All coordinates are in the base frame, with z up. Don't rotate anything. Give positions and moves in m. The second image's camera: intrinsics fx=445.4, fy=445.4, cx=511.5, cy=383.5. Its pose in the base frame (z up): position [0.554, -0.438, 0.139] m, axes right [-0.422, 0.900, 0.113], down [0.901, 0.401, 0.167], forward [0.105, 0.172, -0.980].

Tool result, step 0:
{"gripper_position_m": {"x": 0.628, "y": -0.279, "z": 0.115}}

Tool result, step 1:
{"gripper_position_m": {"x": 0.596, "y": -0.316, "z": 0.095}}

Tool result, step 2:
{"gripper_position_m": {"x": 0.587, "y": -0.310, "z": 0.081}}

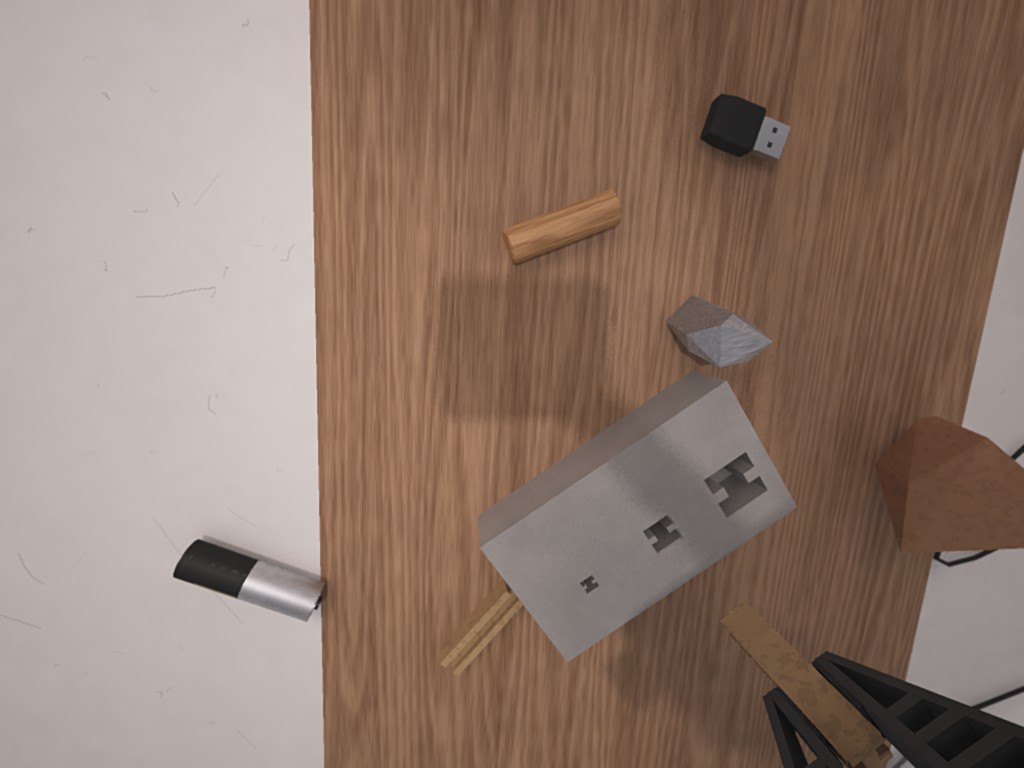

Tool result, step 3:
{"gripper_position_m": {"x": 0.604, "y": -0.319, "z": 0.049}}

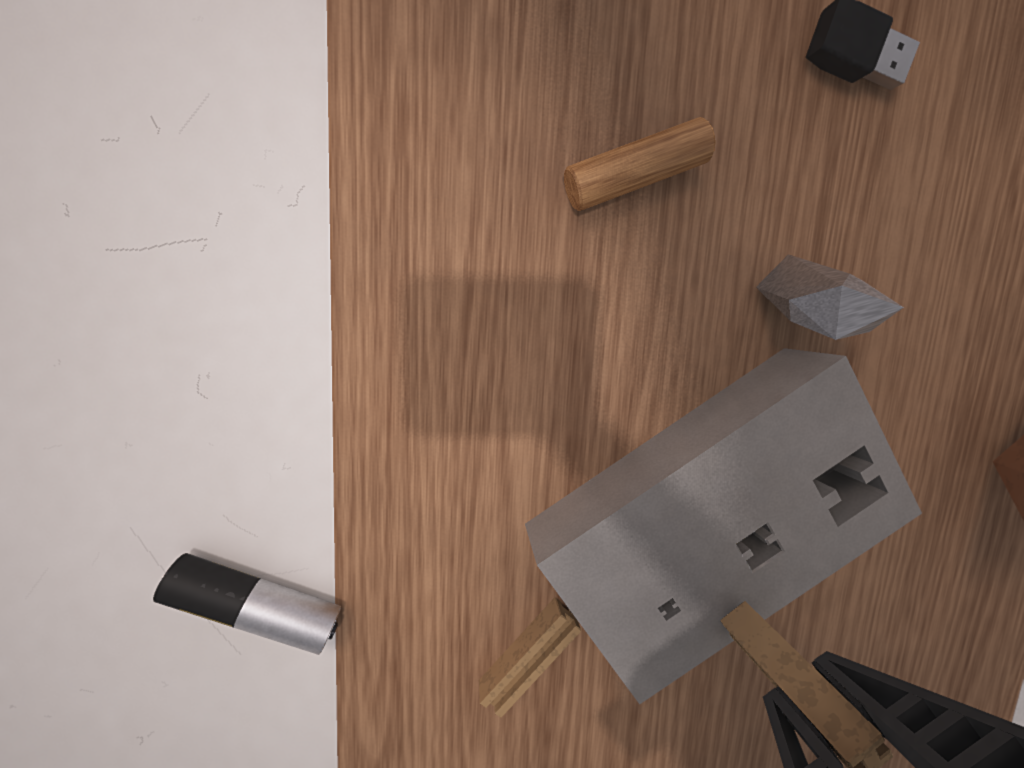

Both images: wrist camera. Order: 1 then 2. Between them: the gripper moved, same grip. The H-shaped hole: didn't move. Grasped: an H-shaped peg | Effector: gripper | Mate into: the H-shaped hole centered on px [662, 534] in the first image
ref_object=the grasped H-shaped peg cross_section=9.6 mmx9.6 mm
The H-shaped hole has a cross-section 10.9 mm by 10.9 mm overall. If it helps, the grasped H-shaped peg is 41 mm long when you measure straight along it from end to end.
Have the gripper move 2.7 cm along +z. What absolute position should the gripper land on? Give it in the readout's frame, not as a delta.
{"x": 0.604, "y": -0.319, "z": 0.076}
